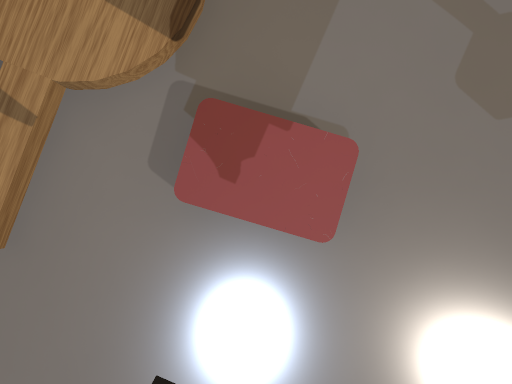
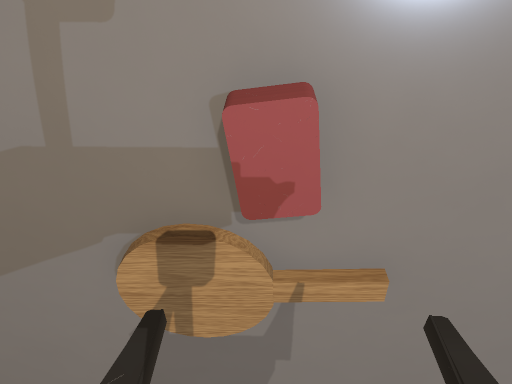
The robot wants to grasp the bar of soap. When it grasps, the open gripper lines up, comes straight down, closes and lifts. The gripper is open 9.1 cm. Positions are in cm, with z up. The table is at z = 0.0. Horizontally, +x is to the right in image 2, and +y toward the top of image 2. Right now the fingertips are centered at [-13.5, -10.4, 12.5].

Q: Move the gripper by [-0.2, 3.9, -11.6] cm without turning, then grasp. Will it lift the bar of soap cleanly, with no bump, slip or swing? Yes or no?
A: No
